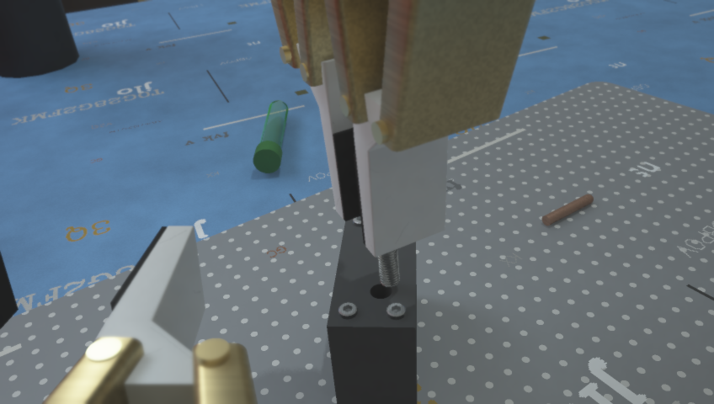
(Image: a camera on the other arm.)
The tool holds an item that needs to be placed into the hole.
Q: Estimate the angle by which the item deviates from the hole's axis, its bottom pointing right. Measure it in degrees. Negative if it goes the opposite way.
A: 2
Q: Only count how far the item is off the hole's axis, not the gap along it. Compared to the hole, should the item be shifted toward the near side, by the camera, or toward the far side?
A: Toward the near side, 1 mm.
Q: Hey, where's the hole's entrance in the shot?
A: (380,291)
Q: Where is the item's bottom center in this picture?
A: (389,280)
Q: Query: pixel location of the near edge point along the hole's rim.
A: (381,298)
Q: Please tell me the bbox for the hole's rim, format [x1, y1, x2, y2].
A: [369, 283, 392, 298]
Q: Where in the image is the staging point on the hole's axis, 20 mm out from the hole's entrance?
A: (377,237)
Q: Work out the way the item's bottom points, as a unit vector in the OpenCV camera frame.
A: [0.09, 0.83, 0.55]
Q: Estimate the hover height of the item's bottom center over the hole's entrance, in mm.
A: 3
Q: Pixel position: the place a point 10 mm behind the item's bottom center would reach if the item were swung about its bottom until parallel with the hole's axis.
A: (388,254)
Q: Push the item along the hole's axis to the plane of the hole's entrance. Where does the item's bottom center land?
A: (390,287)
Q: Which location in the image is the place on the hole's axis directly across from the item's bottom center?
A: (380,284)
